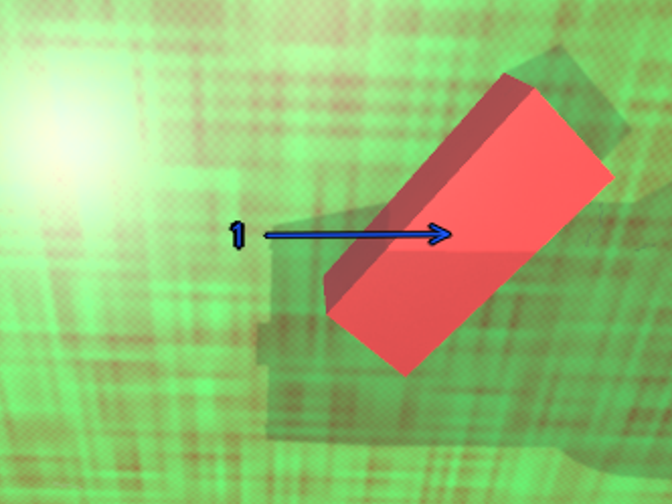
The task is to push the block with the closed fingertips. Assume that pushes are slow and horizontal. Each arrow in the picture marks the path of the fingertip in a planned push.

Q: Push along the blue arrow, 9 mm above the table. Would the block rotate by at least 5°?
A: Yes.
